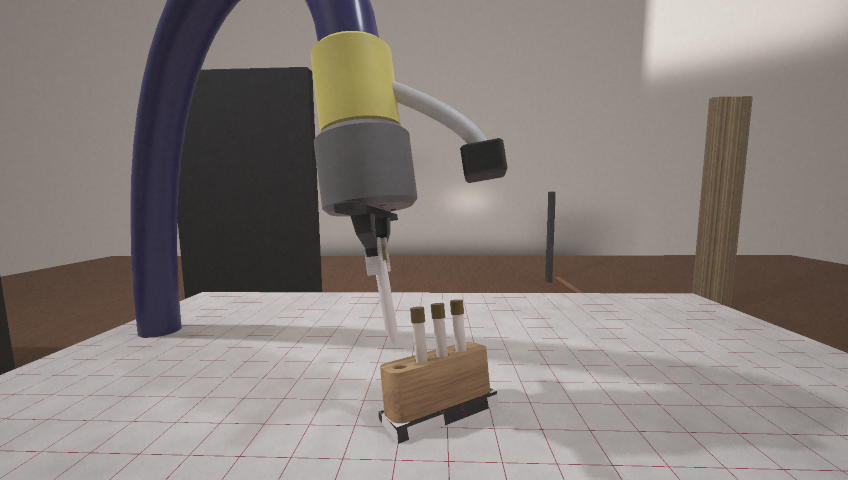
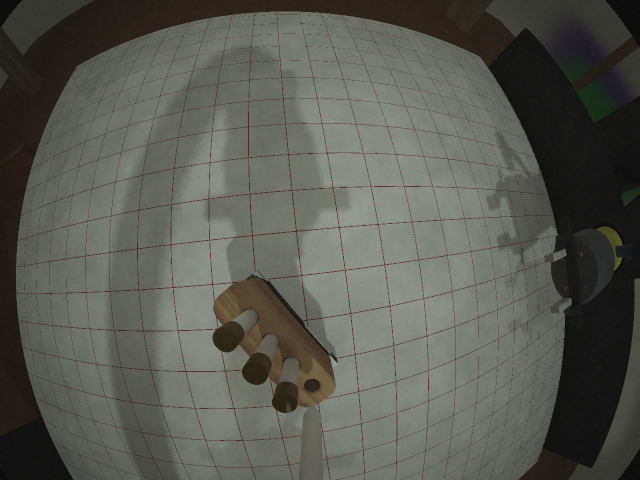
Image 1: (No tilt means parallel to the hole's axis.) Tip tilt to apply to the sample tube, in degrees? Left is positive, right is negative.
+4°
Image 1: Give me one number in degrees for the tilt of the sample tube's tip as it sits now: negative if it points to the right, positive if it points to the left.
-4°
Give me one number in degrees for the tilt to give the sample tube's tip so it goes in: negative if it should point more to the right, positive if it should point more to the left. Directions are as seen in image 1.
+4°
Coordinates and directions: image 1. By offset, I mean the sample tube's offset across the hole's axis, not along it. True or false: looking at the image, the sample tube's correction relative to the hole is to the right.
True
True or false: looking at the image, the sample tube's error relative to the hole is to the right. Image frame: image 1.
False
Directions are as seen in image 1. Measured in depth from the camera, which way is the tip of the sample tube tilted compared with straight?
Toward the camera
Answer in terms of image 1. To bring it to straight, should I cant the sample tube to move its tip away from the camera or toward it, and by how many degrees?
Tip away from the camera, 2°
